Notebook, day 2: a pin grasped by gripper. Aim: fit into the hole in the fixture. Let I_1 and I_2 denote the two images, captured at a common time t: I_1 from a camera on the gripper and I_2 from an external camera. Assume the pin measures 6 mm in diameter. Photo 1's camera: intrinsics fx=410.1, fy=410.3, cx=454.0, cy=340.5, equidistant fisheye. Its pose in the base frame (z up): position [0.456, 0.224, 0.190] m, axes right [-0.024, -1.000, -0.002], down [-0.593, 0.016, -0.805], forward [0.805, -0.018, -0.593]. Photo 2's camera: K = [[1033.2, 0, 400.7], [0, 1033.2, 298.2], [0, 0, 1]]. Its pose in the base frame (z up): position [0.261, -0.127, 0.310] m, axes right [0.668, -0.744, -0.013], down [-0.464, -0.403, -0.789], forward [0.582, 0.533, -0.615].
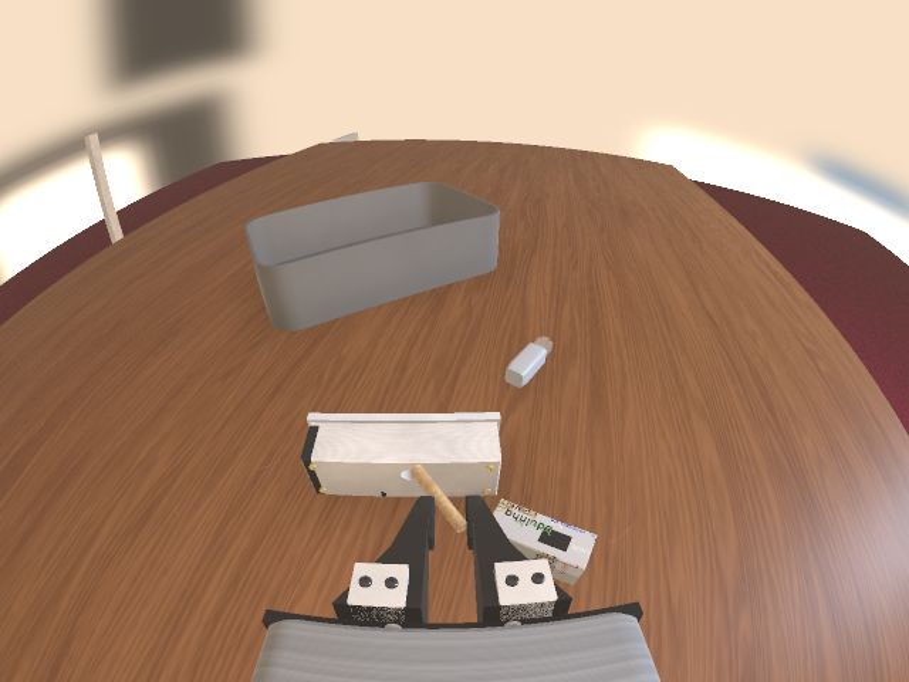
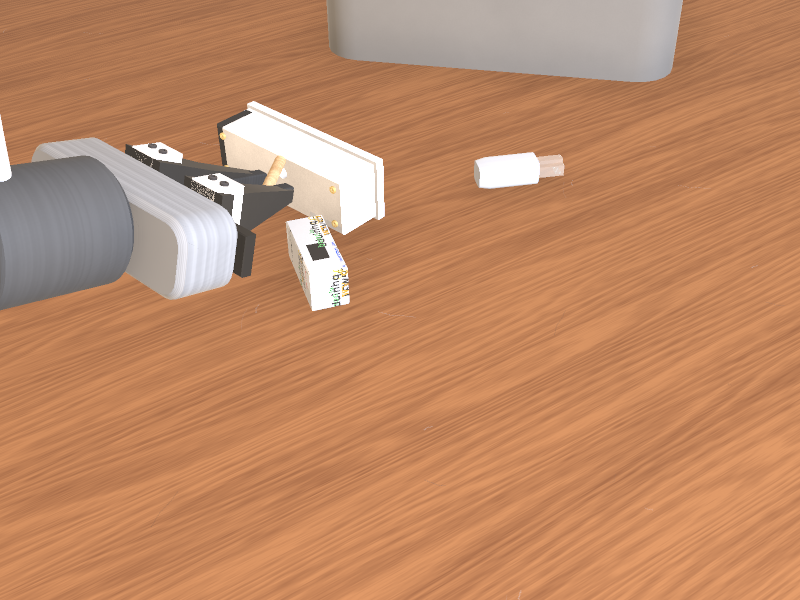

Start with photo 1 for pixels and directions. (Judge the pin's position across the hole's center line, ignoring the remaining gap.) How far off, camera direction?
11.4 mm too close to the camera.
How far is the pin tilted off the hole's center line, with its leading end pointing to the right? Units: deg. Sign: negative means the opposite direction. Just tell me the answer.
-33
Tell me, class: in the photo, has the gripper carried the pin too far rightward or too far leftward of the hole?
It has carried it too far rightward.
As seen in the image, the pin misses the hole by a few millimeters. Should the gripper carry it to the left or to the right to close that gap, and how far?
To the left, 3.5 mm
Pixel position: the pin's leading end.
(416, 469)
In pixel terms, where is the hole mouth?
(408, 475)
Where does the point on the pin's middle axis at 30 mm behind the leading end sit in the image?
(452, 515)
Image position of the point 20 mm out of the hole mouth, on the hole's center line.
(406, 510)
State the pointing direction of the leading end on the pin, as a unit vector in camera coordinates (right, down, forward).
[-0.57, -0.49, 0.66]
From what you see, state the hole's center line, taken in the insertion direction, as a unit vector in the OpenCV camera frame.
[-0.02, -0.59, 0.80]
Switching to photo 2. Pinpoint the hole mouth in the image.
(281, 172)
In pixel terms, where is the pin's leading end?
(280, 160)
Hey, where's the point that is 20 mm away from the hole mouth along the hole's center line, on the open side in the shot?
(254, 187)
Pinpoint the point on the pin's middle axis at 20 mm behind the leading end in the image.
(270, 180)
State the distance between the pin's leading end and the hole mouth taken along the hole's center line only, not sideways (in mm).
4.2 mm
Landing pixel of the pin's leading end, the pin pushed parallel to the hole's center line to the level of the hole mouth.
(286, 157)
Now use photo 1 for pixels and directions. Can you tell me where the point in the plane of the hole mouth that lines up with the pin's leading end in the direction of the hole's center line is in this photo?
(416, 461)
